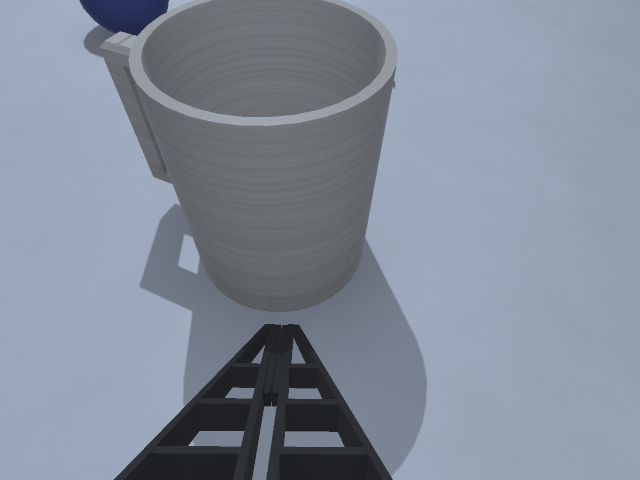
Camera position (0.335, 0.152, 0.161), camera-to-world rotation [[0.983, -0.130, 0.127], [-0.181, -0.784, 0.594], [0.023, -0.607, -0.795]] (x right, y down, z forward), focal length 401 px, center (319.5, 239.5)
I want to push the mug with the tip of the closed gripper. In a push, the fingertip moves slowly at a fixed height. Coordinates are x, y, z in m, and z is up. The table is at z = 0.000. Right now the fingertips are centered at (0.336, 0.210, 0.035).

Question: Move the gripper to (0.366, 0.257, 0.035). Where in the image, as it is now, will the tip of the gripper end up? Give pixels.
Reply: (341, 214)

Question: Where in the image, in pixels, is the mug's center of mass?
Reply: (264, 173)

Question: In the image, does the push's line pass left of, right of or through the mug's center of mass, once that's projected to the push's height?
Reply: Right of it

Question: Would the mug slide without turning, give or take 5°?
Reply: No.

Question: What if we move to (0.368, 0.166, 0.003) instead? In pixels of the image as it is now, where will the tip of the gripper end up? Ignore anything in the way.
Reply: (397, 475)
